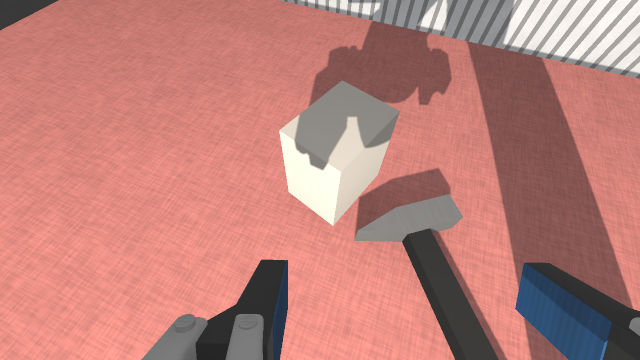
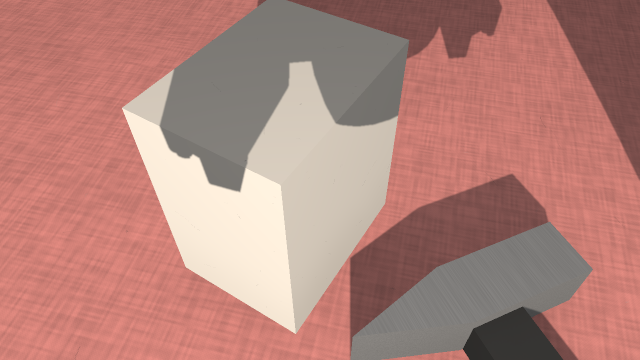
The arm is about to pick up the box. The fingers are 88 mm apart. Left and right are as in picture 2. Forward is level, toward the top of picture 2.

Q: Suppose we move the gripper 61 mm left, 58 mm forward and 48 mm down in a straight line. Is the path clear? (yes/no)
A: yes
